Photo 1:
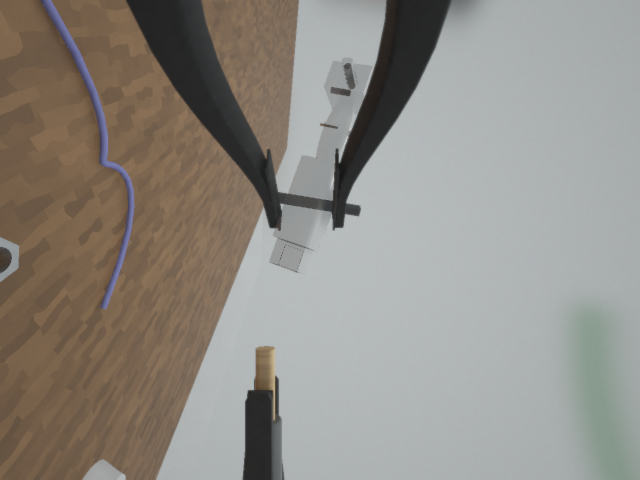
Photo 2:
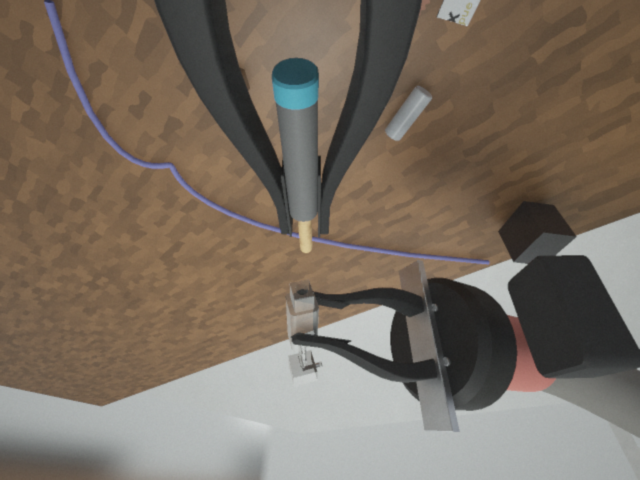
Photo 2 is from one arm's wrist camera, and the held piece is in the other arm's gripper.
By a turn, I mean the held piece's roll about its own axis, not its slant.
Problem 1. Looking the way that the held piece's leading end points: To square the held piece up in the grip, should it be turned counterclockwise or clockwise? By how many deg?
counterclockwise, 16 degrees
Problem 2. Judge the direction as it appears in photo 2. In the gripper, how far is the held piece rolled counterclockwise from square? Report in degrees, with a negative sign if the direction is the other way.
+16
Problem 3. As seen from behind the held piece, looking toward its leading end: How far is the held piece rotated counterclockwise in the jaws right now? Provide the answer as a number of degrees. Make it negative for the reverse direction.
-16
